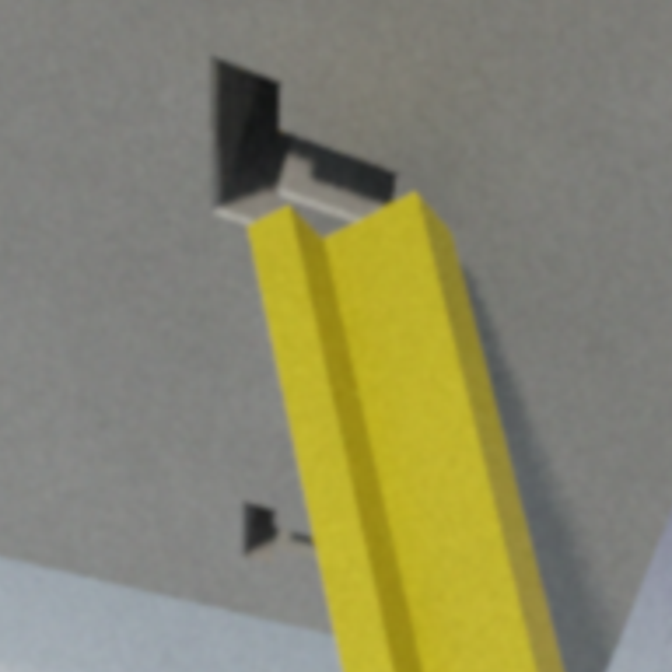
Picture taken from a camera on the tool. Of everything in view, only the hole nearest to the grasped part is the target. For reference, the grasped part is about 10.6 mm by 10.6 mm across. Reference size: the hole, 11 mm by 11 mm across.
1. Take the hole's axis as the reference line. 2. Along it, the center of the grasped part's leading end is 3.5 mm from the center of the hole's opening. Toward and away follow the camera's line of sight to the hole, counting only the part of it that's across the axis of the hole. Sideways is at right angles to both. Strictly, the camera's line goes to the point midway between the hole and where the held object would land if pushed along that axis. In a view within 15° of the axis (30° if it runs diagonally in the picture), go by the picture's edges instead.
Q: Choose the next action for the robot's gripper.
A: Tilt the grasped part's tail end 20° left and 2° closer to the camera, pivoting on its tip. Twist it 42° clockwise, as seen from its tail end. Move the grasped part 4.5 mm left. Then guide it straight in.

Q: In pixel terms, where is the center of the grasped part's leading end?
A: [367, 241]

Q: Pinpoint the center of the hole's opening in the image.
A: [306, 173]

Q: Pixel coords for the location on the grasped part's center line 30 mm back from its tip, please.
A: [458, 625]

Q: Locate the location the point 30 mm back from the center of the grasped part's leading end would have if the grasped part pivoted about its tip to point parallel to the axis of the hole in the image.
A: [285, 581]

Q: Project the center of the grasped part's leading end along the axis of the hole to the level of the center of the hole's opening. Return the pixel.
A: [375, 208]

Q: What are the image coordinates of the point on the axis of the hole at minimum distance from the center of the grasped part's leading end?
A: [297, 206]
